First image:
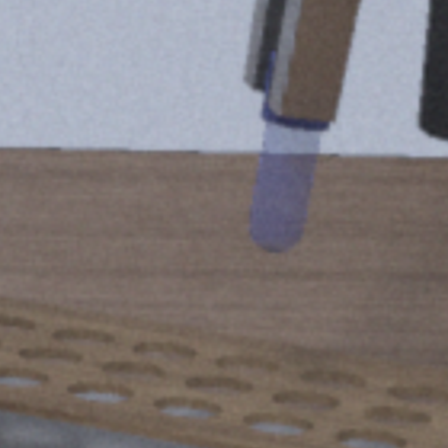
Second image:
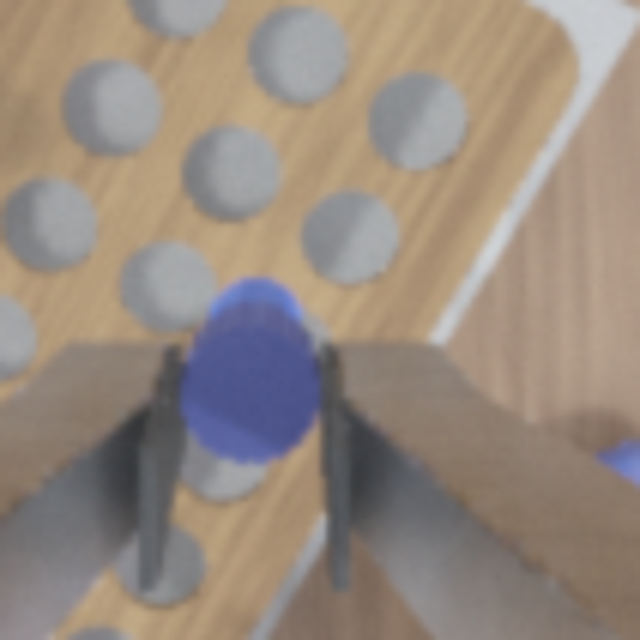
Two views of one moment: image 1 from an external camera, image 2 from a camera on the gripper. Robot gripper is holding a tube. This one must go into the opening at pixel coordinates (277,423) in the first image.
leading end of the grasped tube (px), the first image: (271, 251)
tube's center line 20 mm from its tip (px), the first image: (290, 145)
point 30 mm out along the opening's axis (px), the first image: (291, 264)
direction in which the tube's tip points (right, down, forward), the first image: [-0.14, 0.96, 0.23]
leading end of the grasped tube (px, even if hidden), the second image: (256, 314)
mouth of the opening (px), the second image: (349, 239)
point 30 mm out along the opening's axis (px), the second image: (360, 303)
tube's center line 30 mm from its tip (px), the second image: (252, 378)
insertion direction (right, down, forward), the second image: [0.00, -0.22, 0.98]
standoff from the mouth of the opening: 30 mm
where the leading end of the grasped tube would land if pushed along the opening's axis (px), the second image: (260, 249)
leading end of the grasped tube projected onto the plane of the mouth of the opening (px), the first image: (258, 404)

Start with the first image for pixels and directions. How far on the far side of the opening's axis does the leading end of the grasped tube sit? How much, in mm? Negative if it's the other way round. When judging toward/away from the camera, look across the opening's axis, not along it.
11

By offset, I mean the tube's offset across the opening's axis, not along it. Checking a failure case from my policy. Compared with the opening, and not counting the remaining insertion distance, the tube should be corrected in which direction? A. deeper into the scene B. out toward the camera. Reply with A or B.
B

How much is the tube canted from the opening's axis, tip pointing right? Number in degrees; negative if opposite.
-5

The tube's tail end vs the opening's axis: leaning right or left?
right
